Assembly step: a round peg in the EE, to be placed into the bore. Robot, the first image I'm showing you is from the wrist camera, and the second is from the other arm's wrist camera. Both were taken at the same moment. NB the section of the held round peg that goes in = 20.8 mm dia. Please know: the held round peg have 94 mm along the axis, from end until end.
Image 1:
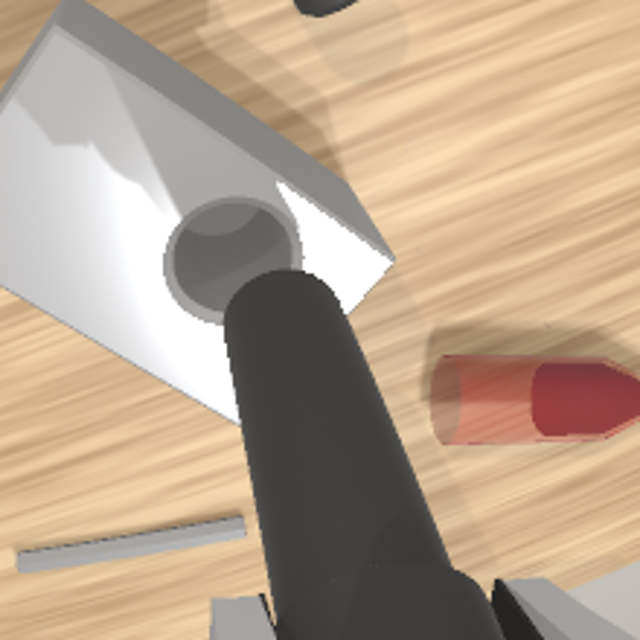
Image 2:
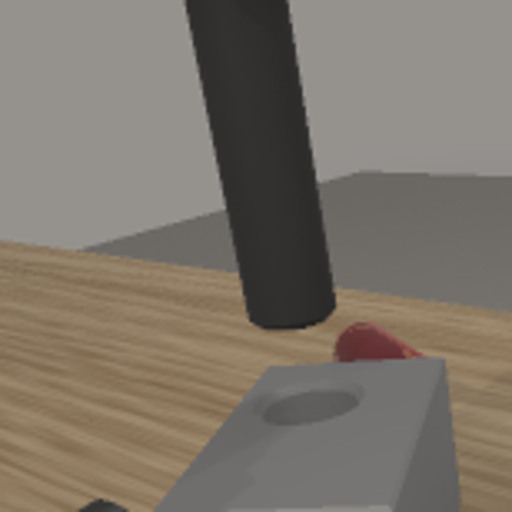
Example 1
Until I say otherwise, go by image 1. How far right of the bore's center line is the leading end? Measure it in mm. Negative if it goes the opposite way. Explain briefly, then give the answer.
Leading end at (281, 318), bore at (234, 263)
Gap along the axis ≈ 18.4 mm
Pushed straight in, it lands at (266, 272)
Its miss has a component of 28.7 px right
Scale that way ≈ 5.3 px/mm
Offset = 28.7 / 5.3 = 5.4 mm
So: 5.4

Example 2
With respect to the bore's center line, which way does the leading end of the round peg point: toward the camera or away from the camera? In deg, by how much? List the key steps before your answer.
If it were straight, the round peg would be seen about 30° from end-on
It's seen about 30° from end-on
Its tail end leans 30 - 30 = 0°
So: 0 deg

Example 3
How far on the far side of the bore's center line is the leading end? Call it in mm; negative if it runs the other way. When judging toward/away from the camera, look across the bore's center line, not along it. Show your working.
Image 1: leading end at (281, 318), bore at (234, 263)
Image 2: leading end at (294, 319), bore at (309, 401)
Let g be the gap along the axis, d the offset away from image 1's camera, and s the offset to the right in image 1
s ≈ 5.4 mm
In image 1 it looks 11.1 mm out along the axis: 0.44 g + 0.9 d - 0.03 s = 11.1
In image 2 it looks 19.5 mm out along the axis: 0.93 g + 0.21 d + 0.31 s = 19.5
Solving: g = 18.4 mm, d = 3.5 mm
So: 3.5
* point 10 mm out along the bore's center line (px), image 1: (240, 287)
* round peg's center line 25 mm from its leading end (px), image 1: (306, 399)
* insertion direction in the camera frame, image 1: [0.01, -0.45, 0.89]
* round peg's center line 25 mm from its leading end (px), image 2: (275, 213)
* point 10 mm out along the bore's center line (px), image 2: (302, 361)
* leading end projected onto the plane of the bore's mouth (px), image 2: (307, 391)
